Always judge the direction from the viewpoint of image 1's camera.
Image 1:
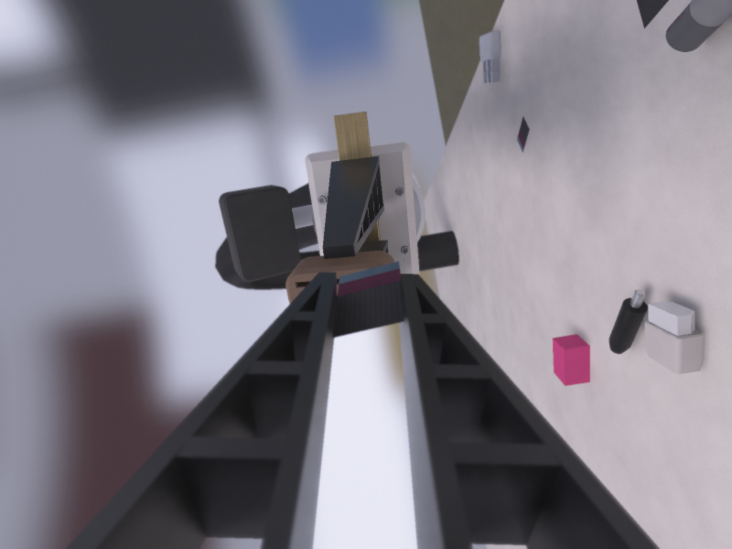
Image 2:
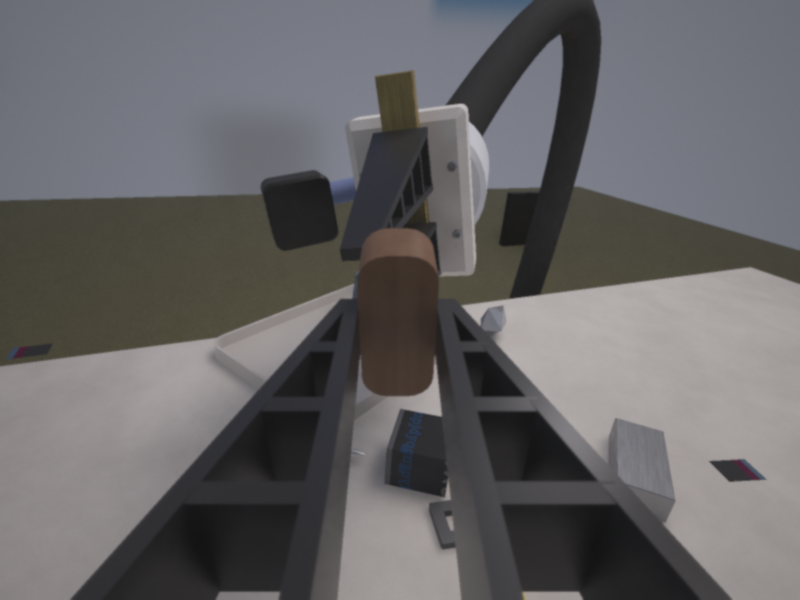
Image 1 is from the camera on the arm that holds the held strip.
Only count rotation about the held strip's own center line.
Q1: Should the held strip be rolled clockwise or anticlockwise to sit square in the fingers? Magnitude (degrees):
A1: clockwise, 18°
